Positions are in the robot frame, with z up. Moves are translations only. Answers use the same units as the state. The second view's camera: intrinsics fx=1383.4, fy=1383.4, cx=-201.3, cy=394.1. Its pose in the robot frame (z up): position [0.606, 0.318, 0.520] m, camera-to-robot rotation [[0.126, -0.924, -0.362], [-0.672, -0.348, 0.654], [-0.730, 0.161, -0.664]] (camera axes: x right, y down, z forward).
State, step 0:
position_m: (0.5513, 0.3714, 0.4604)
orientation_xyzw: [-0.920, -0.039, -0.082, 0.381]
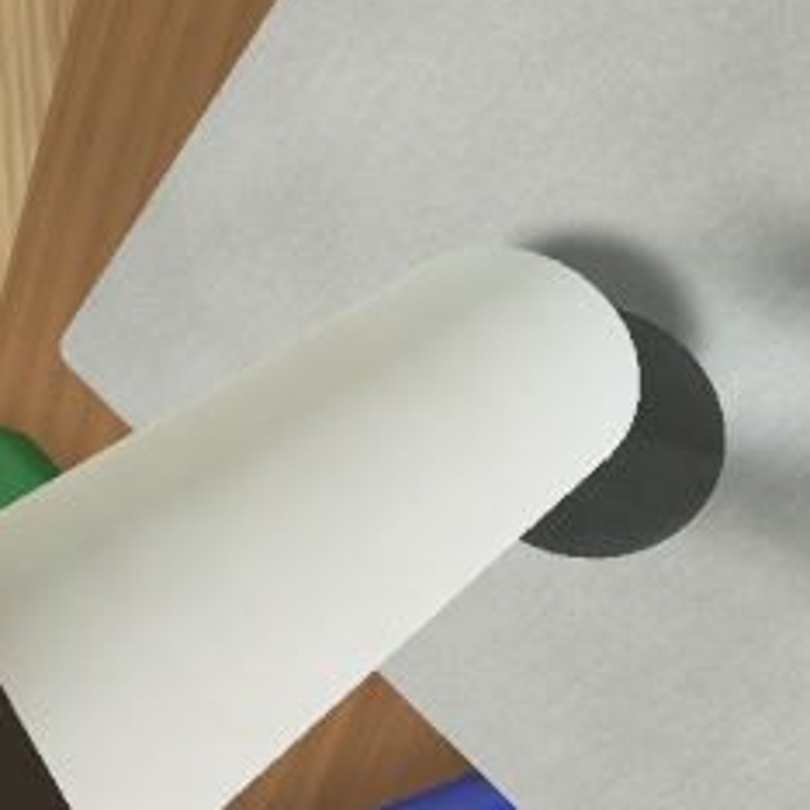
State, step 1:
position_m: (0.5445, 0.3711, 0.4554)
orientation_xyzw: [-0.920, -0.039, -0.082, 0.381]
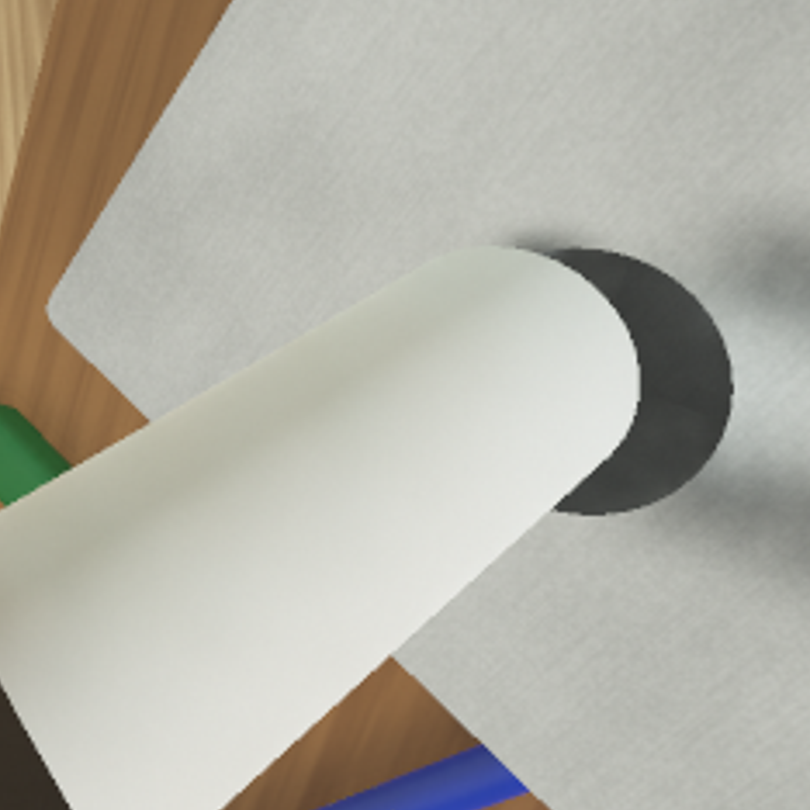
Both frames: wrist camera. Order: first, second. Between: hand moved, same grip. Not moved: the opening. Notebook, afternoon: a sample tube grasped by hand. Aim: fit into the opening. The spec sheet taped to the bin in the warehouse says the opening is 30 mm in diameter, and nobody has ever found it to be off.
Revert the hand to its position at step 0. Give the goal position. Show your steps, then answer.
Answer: Now at (0.5445, 0.3711, 0.4554)
Move by (0.0068, 0.0003, 0.0050)
x: 0.5445 + 0.0068 = 0.5513
y: 0.3711 + 0.0003 = 0.3714
z: 0.4554 + 0.0050 = 0.4604
=> (0.5513, 0.3714, 0.4604)

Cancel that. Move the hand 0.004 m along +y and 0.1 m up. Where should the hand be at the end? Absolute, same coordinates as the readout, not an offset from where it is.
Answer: (0.5445, 0.3751, 0.5554)
